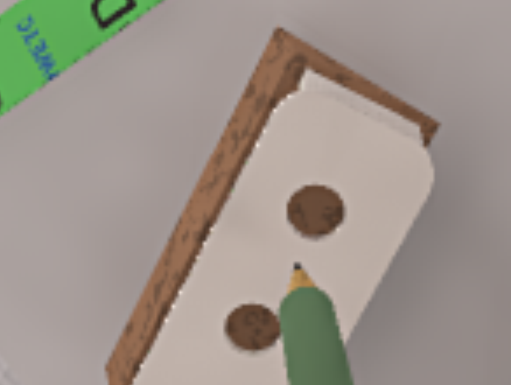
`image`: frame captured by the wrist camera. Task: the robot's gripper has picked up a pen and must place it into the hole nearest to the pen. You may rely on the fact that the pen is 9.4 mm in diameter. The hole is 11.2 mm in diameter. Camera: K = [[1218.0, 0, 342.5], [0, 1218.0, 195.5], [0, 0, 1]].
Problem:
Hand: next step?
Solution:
Tilt the pen's tail end 6 deg to the left, pivoting on its leading end. Shift the pen 2.6 mm to the right and 8.9 mm nearer to the camera. Then push it straight in.
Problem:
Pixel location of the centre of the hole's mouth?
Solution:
[315, 212]
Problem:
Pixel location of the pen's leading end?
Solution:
[297, 265]
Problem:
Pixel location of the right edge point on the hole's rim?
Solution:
[345, 215]
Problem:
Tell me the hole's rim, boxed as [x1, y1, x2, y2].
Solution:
[286, 184, 345, 240]
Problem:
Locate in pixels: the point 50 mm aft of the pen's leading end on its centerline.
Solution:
[320, 383]
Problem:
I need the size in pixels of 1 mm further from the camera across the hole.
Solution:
5.0
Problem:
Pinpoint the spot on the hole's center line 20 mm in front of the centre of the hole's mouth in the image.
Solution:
[313, 248]
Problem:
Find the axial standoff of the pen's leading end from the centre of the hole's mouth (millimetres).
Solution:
5.3 mm
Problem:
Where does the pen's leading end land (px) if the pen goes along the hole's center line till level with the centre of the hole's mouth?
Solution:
[298, 255]
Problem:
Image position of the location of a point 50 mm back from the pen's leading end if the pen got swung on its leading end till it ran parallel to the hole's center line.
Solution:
[285, 383]
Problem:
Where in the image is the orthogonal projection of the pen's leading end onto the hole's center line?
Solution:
[315, 221]
